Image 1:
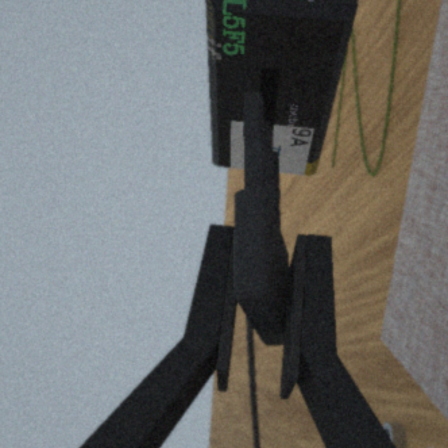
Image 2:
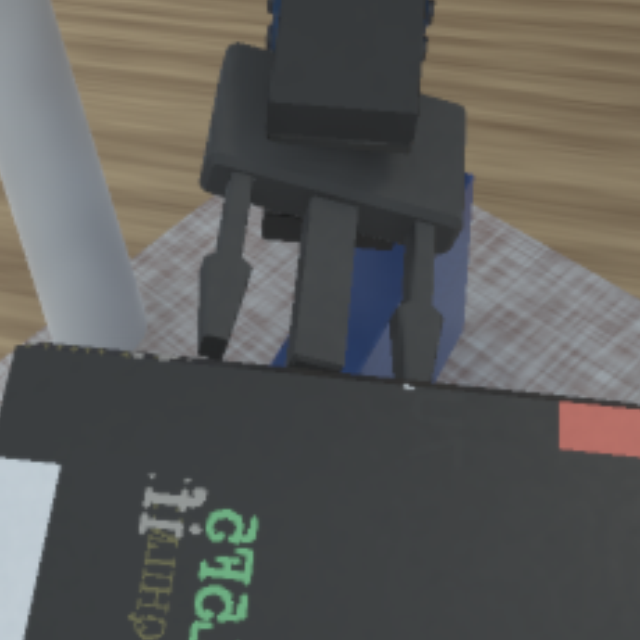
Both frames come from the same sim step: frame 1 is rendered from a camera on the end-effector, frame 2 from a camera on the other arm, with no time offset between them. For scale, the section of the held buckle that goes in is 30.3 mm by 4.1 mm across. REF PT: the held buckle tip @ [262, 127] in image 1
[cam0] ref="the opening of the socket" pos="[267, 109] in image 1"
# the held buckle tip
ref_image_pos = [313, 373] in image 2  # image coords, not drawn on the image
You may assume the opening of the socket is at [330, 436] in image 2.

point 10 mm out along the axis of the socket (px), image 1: [263, 140]
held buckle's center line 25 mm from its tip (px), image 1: [264, 216]
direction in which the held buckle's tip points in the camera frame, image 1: [0.02, -0.89, 0.45]
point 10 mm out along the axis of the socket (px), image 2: [338, 363]
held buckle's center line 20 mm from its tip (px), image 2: [326, 249]
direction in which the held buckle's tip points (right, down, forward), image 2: [-0.13, 0.83, -0.54]
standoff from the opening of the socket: 8 mm
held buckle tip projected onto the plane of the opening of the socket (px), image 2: [307, 431]
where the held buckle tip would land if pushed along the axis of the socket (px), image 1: [265, 102]
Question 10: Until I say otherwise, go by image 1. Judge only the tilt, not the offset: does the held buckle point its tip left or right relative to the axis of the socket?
left
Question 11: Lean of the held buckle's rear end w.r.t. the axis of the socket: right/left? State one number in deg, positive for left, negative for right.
-6
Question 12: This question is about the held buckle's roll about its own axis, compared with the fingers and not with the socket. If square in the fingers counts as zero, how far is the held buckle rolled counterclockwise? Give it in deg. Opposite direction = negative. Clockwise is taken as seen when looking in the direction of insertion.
13
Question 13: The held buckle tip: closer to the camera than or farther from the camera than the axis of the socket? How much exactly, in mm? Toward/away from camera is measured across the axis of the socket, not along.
3 mm closer
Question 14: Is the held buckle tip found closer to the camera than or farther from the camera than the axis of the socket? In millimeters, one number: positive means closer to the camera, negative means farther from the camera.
3
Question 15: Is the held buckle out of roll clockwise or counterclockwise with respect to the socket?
counterclockwise
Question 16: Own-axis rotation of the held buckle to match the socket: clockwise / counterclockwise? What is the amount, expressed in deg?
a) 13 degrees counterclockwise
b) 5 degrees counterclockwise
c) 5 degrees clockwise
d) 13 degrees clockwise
d
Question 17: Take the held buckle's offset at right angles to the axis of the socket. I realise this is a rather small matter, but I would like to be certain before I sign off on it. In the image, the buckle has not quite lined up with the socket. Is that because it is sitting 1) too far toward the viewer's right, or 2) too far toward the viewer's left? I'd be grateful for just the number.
2
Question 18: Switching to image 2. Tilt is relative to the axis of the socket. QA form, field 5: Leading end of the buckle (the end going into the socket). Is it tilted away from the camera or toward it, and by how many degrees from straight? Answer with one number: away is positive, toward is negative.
-6°
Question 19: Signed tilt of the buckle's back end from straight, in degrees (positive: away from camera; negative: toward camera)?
+6°
